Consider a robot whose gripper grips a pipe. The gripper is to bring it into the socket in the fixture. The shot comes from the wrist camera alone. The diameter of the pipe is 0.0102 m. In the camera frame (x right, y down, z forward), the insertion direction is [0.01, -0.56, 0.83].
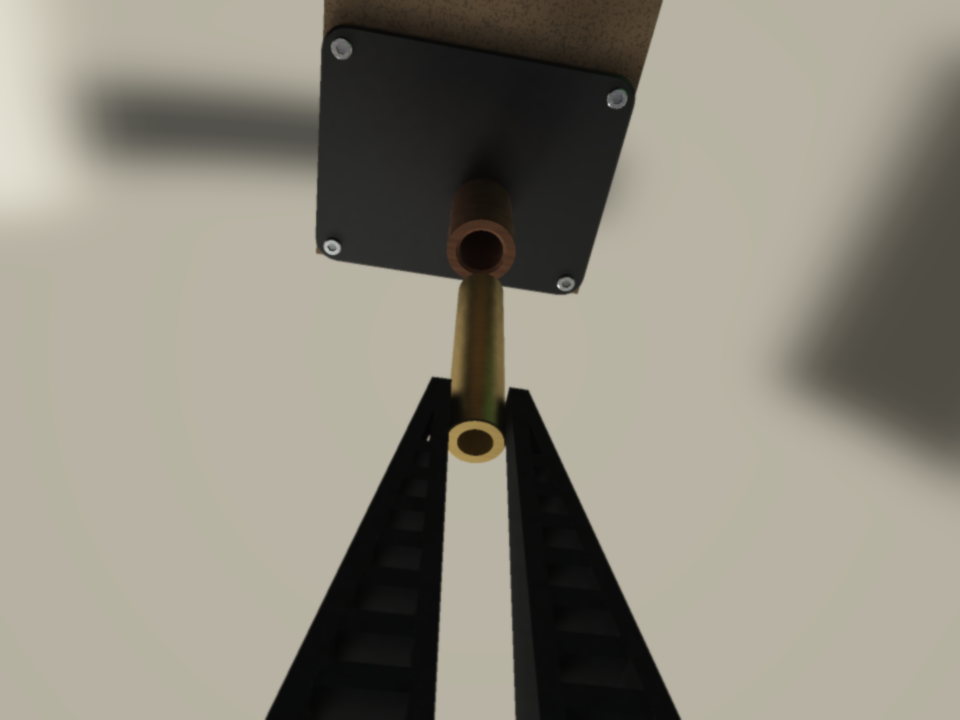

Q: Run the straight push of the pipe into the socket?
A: Yes. It's lined up and straight, so slide it straight in.
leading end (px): (480, 292)
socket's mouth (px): (481, 252)
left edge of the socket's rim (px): (459, 251)
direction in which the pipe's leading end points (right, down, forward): [0.02, -0.59, 0.81]
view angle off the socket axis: 25°
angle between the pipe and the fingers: 4°
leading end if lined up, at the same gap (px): (480, 293)
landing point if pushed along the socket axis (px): (481, 251)
